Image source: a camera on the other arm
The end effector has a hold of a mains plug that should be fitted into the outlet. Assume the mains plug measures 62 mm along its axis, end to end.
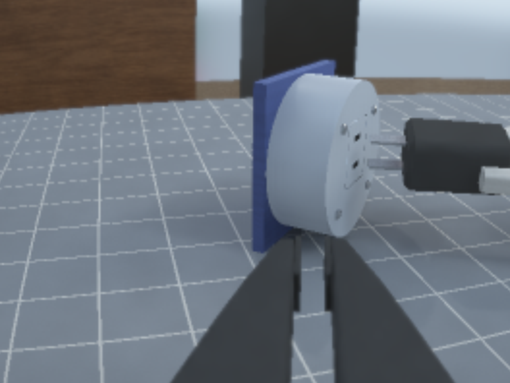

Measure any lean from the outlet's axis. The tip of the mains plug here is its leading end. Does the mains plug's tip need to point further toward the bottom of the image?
No

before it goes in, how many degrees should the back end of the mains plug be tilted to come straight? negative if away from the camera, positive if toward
+19°

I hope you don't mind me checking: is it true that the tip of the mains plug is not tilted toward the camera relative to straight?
No
